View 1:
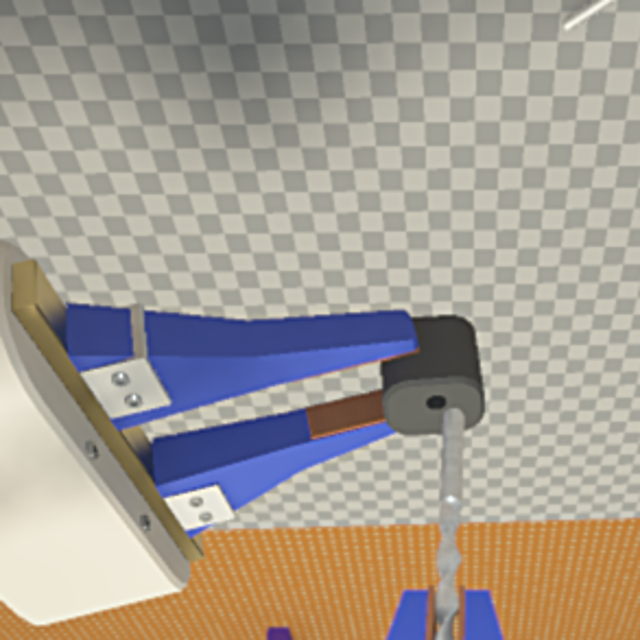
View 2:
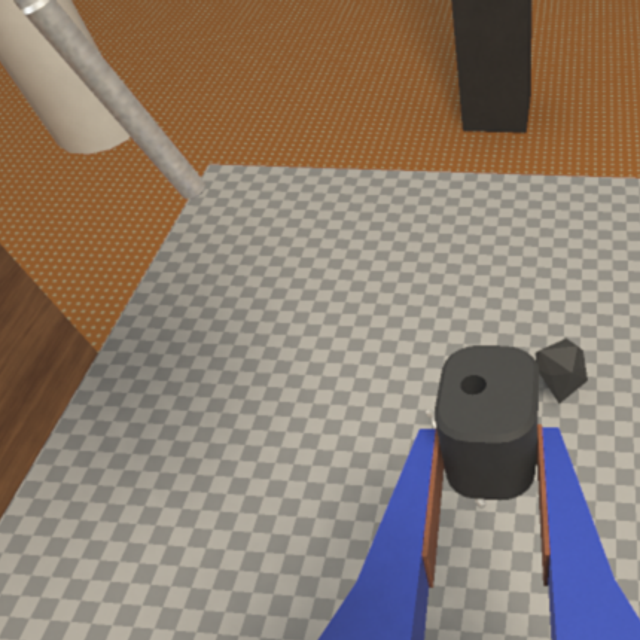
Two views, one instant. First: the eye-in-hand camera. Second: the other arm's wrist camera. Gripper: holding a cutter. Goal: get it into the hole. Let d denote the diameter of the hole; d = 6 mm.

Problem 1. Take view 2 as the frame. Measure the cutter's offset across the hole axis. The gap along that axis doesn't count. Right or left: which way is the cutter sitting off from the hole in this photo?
left
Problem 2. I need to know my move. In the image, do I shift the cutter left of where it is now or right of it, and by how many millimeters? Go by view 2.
Right of it, 40.6 mm
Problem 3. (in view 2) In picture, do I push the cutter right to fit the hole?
Yes
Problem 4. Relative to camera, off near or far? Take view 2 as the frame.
Far
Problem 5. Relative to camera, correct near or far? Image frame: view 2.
Near
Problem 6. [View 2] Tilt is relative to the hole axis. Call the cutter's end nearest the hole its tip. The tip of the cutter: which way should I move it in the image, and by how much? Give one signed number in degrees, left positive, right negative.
16°
